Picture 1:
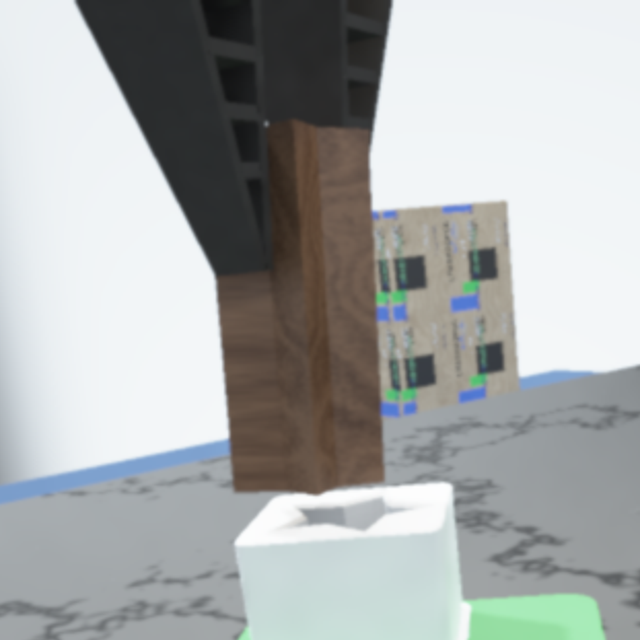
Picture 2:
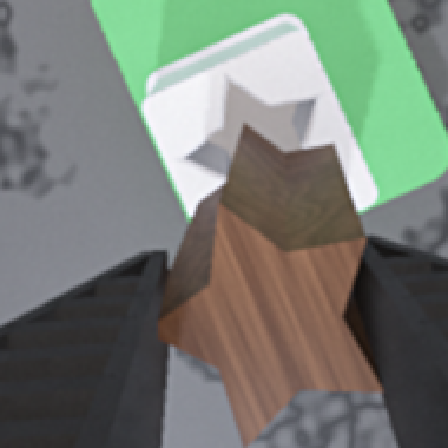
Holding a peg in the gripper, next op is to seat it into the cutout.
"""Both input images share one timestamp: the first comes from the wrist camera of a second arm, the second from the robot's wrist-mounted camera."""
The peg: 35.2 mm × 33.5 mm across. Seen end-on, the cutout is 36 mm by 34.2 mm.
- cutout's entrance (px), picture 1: [349, 511]
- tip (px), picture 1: [307, 483]
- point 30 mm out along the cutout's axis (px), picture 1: [333, 384]
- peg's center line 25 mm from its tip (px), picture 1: [300, 375]
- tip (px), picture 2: [275, 194]
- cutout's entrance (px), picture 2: [259, 150]
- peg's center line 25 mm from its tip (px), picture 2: [274, 224]
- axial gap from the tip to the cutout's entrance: 7.4 mm
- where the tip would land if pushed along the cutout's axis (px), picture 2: [273, 186]
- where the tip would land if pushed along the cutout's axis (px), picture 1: [311, 513]
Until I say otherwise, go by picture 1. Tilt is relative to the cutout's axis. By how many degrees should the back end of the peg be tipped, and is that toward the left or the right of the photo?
4°, toward the left.
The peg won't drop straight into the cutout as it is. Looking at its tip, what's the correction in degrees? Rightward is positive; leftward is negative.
+4°
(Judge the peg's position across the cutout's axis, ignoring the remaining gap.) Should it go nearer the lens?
Yes
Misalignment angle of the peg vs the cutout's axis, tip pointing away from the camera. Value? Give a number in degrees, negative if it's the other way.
-2
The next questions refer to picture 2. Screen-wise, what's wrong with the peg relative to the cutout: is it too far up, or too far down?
It's too far down on the screen.
